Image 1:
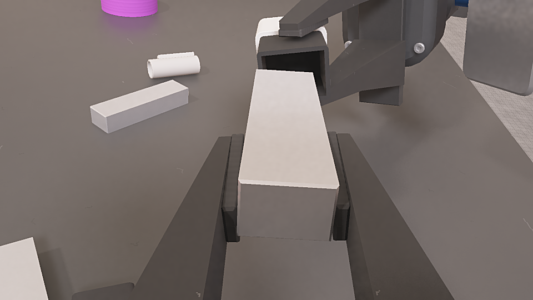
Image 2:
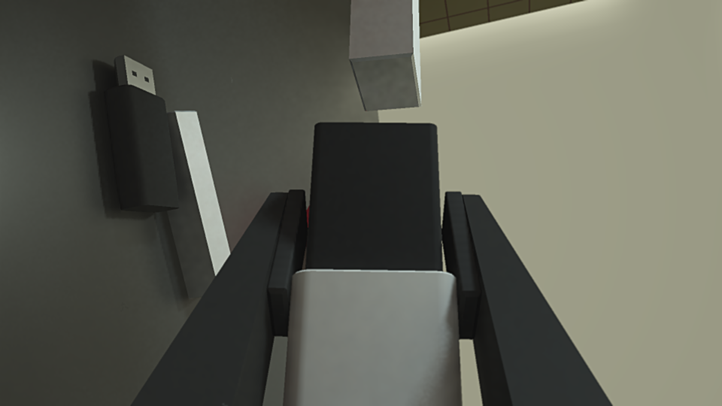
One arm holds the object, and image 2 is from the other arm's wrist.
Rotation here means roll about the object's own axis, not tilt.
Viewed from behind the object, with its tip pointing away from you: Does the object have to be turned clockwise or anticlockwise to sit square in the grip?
Anticlockwise
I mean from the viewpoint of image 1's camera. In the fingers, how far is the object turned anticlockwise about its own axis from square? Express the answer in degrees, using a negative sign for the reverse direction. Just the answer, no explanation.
-5
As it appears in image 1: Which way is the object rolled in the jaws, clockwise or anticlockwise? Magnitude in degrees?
5° clockwise
